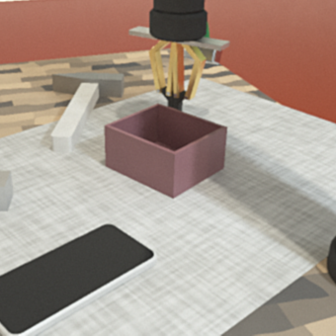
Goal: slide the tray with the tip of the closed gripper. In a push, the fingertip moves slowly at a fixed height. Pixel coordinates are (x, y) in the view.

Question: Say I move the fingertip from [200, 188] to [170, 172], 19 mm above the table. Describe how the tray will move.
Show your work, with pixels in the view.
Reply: In the view, it goes mostly left.
The center of mass is at [164, 151].
The push's line passes below the center of mass.
Pushing left, below the center of mass, turns it clockwise.
Answer: It slides, and turns clockwise by about 10° (seen from above).
